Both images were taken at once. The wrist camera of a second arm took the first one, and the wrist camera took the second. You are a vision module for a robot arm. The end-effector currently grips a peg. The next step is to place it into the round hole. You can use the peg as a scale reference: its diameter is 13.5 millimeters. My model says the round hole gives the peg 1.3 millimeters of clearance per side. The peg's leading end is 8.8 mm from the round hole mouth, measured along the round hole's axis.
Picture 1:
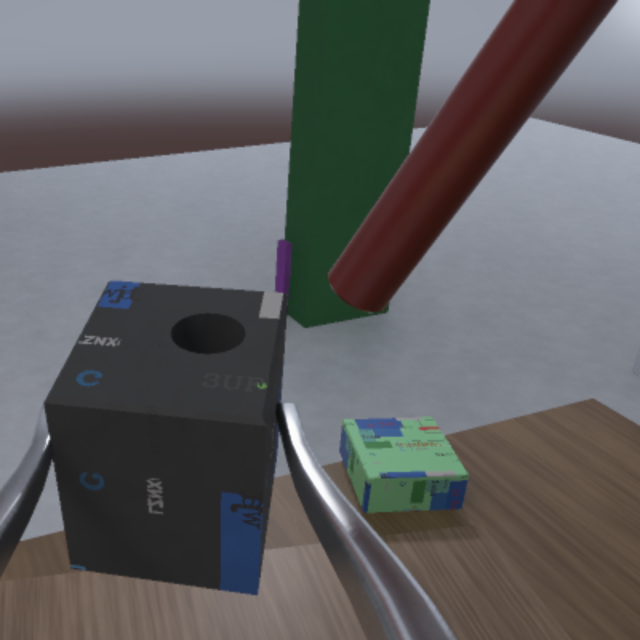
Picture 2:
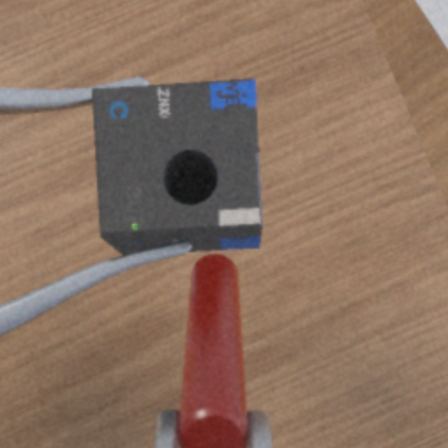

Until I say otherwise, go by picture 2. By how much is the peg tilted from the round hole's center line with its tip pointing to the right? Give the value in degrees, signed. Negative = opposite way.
-2

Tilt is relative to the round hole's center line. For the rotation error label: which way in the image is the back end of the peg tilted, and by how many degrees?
Right, 2°

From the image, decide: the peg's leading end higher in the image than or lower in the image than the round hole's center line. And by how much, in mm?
Lower, 29 mm

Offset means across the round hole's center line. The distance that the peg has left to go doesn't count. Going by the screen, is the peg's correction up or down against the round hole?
The correction is up on the screen.

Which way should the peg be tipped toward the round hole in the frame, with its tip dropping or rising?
dropping

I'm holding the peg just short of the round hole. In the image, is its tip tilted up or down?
Up

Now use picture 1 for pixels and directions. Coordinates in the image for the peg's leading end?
(354, 293)

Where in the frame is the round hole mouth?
(208, 332)

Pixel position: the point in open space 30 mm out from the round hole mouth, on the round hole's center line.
(207, 201)

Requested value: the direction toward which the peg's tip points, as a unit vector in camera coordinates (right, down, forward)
[-0.39, 0.68, 0.61]

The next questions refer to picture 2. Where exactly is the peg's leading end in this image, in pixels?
(214, 275)

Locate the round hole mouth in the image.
(190, 177)

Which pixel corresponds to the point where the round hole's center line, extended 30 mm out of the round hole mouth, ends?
(183, 153)

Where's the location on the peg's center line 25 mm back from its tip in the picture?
(214, 309)

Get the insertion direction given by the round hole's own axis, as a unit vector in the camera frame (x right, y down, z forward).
[0.04, -0.04, 1.00]

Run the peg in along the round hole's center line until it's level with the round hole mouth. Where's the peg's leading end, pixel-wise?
(215, 278)

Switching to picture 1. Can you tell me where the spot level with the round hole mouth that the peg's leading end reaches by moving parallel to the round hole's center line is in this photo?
(349, 329)
